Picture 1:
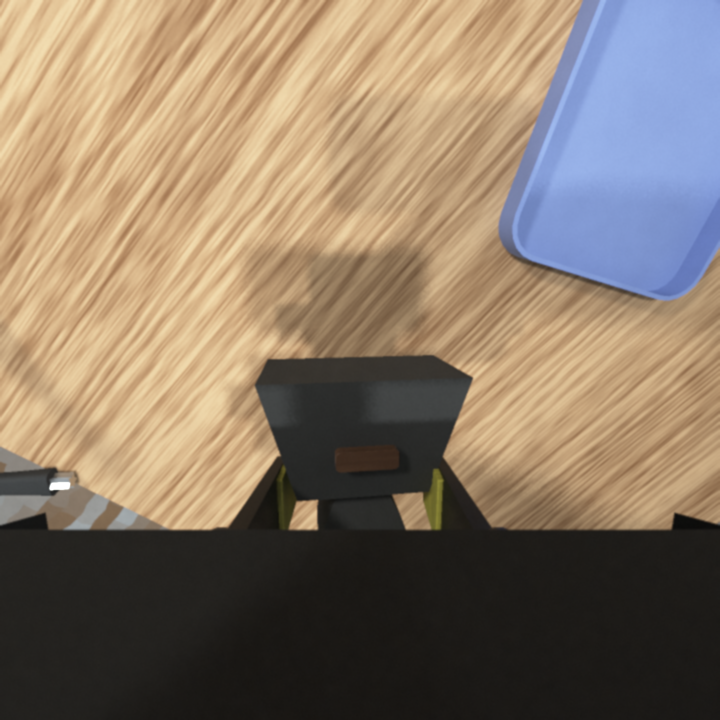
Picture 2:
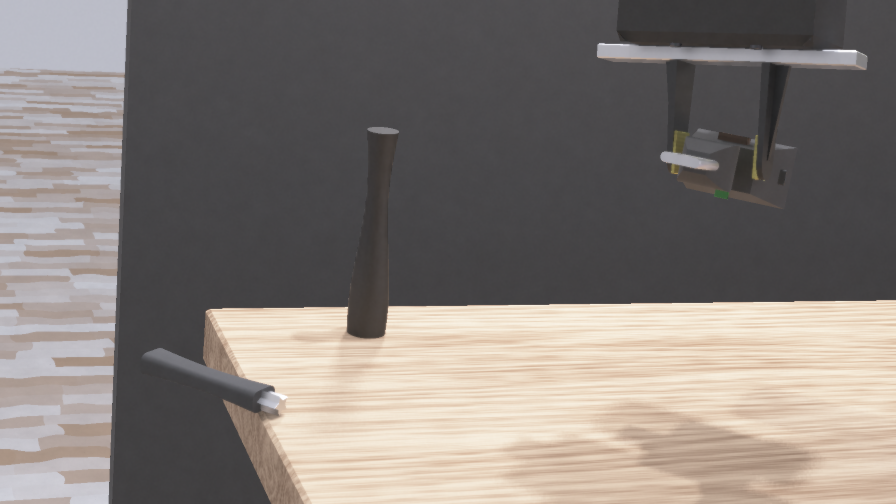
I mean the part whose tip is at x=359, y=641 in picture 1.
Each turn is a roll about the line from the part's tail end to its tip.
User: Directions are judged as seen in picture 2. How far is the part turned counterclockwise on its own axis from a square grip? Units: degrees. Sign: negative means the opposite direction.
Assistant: -8
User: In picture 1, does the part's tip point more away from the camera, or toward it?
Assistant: away
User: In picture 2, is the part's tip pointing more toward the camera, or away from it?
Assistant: toward
